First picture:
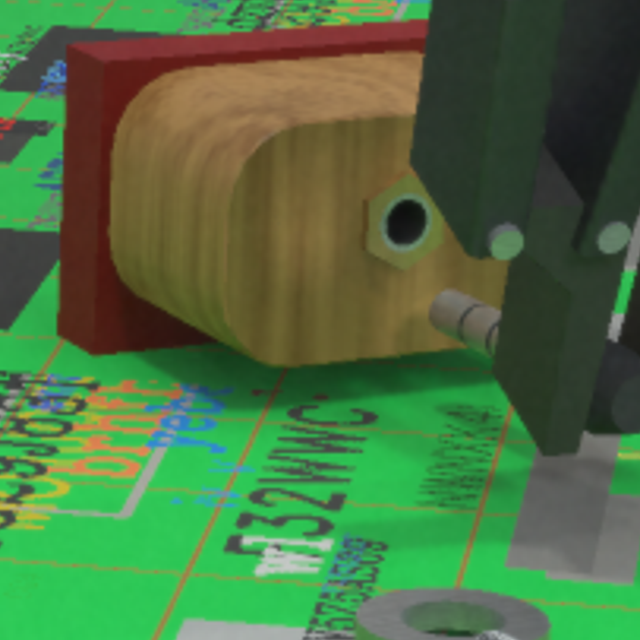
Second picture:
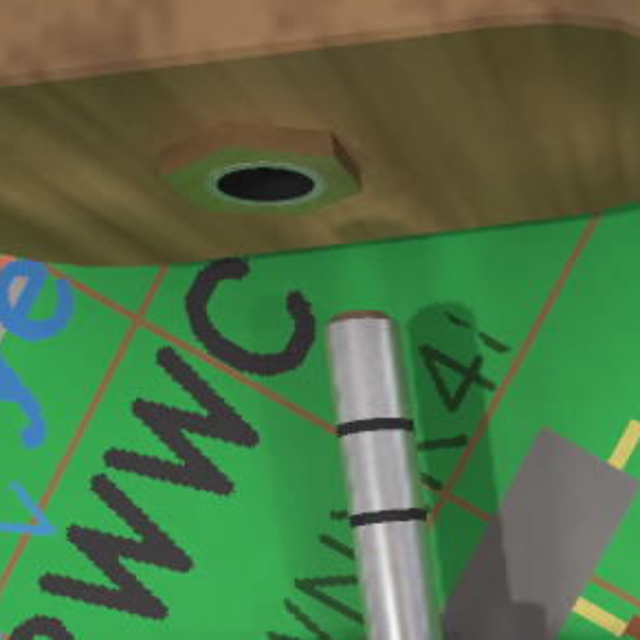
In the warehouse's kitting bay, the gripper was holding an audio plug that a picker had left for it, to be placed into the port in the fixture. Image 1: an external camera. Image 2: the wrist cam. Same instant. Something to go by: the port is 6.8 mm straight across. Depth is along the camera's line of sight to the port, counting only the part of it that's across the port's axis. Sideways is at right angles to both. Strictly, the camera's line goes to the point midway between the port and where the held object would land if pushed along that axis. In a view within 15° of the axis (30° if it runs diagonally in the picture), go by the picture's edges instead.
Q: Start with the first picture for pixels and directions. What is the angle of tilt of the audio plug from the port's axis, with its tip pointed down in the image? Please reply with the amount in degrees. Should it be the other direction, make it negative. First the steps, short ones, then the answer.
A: Tip at [444, 309]
50 mm back along its center line: [636, 404]
If it were straight, that would be at [636, 404]
The difference has a component of 0.3 px up in the image
At about 7.58 px/mm, that's 0.3 / 7.58 = 0.0 mm
Its back end leans asin(0.0 / 50) = 0° that way
Final answer: 0
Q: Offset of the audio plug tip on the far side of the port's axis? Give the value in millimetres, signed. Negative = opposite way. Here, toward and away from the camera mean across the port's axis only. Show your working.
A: The first picture: tip at [444, 309], port at [406, 222]
The second picture: tip at [360, 316], port at [266, 184]
Let g be the gap along the axis, d the offset away from the first picture's camera, and s the offset downward in the first picture
s ≈ 8.6 mm
In the first picture it looks 10.2 mm out along the axis: 0.55 g + 0.83 d - 0.01 s = 10.2
In the second picture it looks 10.2 mm out along the axis: 0.94 g + 0.06 d + 0.34 s = 10.2
Solving: g = 7.3 mm, d = 7.6 mm
Final answer: 7.6
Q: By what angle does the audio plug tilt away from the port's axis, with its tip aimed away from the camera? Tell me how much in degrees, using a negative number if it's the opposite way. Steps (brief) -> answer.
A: If it were straight, the audio plug would be seen about 35° from end-on
It's seen about 35° from end-on
Its back end leans 35 - 35 = 0°
Final answer: 0
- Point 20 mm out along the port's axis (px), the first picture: [478, 256]
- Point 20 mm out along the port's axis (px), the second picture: [305, 457]
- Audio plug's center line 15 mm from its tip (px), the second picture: [385, 495]
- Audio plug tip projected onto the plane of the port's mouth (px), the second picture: [348, 228]
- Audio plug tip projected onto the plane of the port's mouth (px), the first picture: [419, 296]
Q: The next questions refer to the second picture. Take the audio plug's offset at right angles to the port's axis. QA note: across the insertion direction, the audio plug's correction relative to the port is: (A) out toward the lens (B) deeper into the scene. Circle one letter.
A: A
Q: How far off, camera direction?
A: 9.9 mm too far from the camera.
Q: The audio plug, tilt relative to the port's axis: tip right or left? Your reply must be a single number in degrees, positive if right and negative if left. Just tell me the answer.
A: 0
